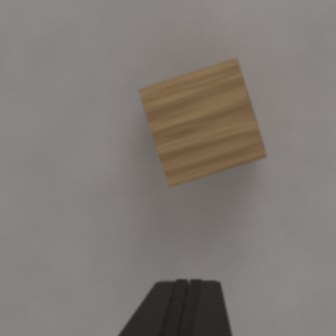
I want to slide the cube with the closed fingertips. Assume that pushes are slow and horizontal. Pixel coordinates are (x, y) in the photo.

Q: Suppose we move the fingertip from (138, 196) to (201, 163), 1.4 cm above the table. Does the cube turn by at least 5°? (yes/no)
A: yes

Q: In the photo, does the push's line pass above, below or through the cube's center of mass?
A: Below it

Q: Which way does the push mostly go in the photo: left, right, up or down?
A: right
